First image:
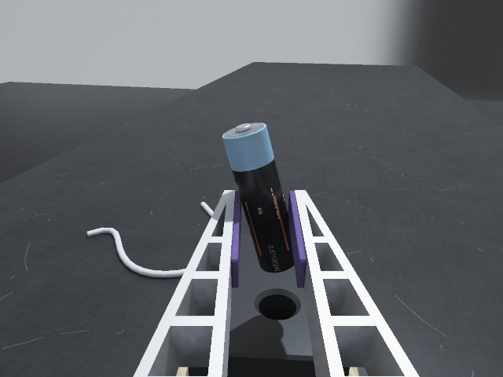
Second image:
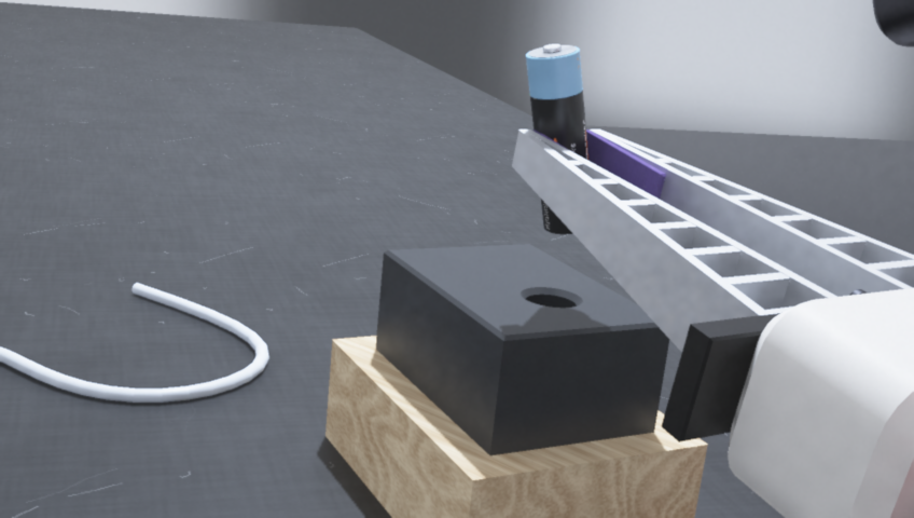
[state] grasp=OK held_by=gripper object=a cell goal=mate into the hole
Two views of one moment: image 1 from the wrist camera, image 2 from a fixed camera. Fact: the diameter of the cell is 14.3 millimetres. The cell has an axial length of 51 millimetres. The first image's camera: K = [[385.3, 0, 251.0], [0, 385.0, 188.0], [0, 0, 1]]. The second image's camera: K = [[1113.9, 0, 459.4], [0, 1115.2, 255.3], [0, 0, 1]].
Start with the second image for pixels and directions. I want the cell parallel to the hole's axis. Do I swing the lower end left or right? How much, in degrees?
12 deg left
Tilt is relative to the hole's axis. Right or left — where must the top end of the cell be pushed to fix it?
It must be pushed to the right.
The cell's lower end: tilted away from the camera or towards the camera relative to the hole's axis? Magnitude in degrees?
8 deg away
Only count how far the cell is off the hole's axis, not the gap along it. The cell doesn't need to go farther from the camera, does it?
Yes, it does.
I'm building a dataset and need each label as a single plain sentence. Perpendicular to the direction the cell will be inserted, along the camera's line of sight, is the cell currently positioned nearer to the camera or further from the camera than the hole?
It is positioned nearer to the camera.
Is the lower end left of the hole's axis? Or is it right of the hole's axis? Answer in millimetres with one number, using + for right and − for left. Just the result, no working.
2
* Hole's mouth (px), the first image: [277, 303]
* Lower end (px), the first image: [279, 261]
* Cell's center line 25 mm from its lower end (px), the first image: [262, 200]
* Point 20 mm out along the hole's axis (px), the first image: [279, 261]
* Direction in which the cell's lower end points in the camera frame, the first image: [0.25, 0.89, 0.38]
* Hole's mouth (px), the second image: [551, 297]
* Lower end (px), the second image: [569, 225]
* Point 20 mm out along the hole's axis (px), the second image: [560, 231]
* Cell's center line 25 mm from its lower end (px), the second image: [561, 141]
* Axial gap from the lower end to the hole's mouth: 23 mm
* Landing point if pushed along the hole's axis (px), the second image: [558, 301]
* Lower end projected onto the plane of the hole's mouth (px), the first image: [277, 310]
